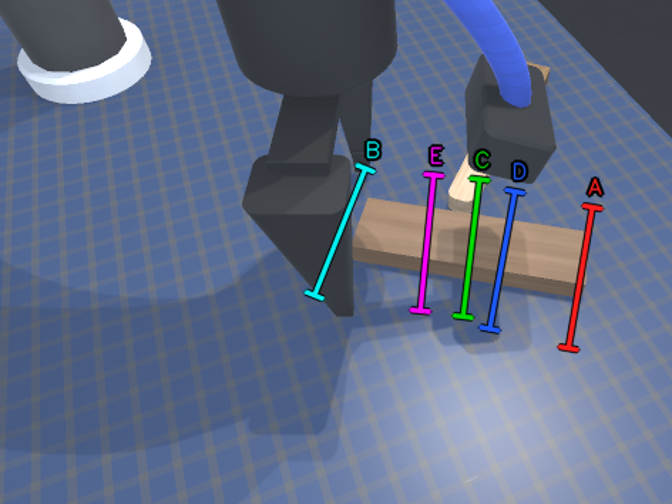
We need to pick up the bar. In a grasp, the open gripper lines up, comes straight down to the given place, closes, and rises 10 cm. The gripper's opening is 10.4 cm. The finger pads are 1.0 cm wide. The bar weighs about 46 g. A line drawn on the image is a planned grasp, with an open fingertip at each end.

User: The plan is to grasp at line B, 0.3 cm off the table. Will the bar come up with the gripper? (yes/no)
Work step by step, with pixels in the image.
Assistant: Open fingertips: (314, 295) and (365, 168)
Way in: clear.
Between the pads: nothing. They close 0.8 cm to the side of it.
Answer: no
